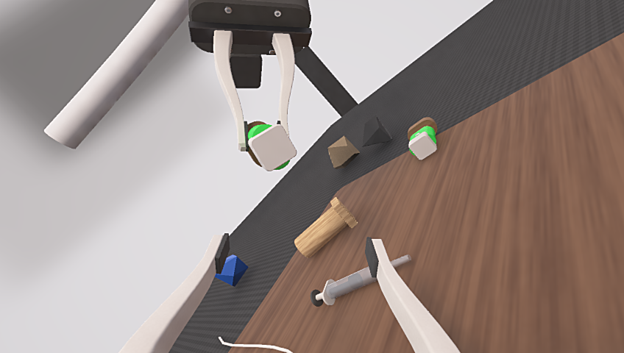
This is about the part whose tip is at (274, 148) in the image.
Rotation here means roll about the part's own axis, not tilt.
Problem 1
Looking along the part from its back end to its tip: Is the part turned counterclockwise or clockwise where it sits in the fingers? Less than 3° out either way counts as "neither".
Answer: clockwise
